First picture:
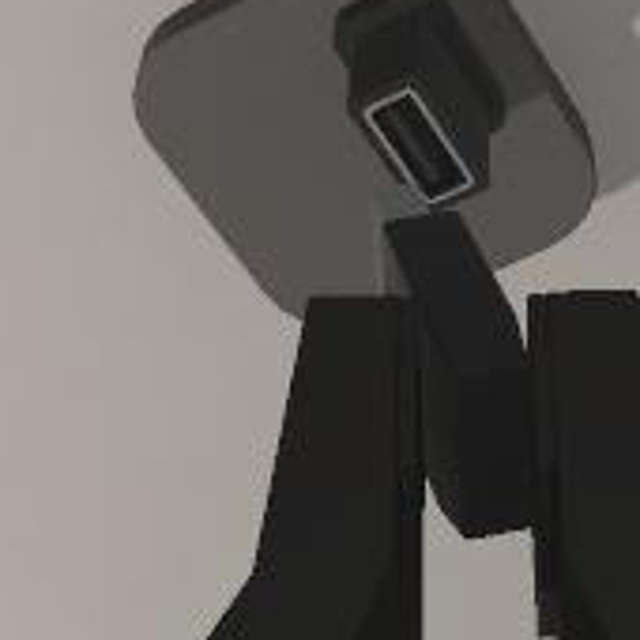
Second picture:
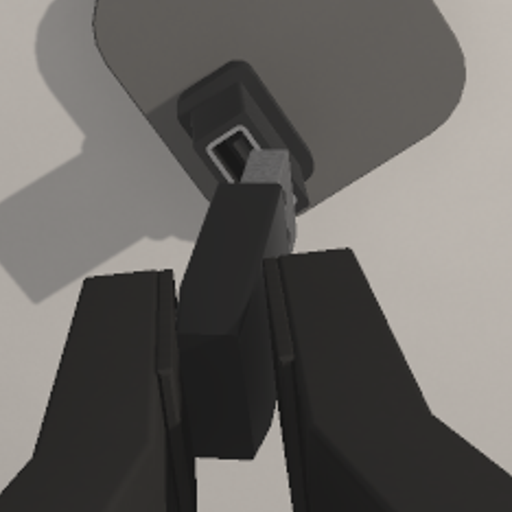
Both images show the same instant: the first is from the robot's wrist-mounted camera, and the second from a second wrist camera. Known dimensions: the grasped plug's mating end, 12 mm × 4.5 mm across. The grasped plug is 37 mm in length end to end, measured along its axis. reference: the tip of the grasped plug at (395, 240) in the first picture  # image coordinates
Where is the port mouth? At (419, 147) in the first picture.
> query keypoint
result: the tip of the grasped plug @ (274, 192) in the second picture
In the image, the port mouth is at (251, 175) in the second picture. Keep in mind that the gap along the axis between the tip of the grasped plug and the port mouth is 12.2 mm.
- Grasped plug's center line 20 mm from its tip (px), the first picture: (445, 346)
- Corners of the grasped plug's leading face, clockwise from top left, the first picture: (369, 187), (415, 180), (421, 291), (376, 298)
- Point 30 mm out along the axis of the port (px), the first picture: (415, 339)
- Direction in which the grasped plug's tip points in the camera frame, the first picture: [-0.24, -0.38, 0.89]
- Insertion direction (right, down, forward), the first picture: [-0.01, -0.52, 0.85]
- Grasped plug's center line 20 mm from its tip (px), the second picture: (245, 292)
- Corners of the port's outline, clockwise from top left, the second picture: (210, 148), (240, 128), (292, 201), (262, 220)
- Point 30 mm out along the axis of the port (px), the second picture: (268, 280)
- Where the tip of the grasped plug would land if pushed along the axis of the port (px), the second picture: (266, 155)
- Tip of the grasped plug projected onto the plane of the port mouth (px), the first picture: (398, 167)
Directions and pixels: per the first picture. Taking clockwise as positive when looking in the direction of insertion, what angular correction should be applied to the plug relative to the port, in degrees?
-28°
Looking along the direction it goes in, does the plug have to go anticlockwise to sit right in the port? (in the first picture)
Yes
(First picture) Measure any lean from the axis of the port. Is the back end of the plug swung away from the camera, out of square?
No
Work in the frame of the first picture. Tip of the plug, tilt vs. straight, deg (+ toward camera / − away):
-9°
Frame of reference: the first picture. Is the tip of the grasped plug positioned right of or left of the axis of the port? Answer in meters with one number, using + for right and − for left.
-0.0021
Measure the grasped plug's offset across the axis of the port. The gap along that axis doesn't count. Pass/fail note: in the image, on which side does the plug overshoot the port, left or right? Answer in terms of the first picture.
Left
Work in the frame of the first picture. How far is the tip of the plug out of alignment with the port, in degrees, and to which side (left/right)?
13 degrees, left
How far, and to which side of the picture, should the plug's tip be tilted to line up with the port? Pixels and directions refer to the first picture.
13° to the right
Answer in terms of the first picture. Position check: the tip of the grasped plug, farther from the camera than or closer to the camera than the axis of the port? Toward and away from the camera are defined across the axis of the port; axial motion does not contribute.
Farther
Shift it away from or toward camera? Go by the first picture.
Toward
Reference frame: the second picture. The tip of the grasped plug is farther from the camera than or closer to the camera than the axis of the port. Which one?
Closer
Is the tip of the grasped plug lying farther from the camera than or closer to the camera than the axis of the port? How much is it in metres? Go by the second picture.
0.0023 m closer
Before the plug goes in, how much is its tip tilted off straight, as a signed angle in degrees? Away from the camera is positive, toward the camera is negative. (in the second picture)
-7°
